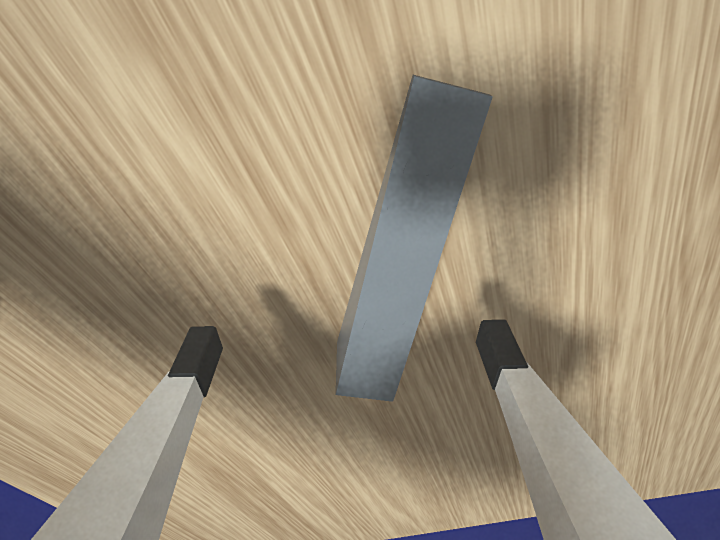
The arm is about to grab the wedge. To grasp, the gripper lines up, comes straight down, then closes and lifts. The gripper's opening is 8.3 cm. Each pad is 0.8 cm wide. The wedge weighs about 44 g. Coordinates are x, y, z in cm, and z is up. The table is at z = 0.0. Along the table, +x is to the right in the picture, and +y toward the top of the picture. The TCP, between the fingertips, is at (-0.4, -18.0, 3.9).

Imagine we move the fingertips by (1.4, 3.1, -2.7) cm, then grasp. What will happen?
It slips out as the fingers close.

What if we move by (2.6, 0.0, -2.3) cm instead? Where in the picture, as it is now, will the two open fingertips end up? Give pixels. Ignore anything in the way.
(307, 290) and (530, 285)

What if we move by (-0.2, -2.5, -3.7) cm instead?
(251, 313) and (439, 309)

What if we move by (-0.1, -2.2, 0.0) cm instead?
(230, 380) and (462, 375)

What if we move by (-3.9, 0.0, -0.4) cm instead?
(102, 330) and (355, 324)

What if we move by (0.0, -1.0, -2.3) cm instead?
(242, 310) and (456, 306)

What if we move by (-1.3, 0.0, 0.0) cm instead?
(178, 338) and (437, 332)
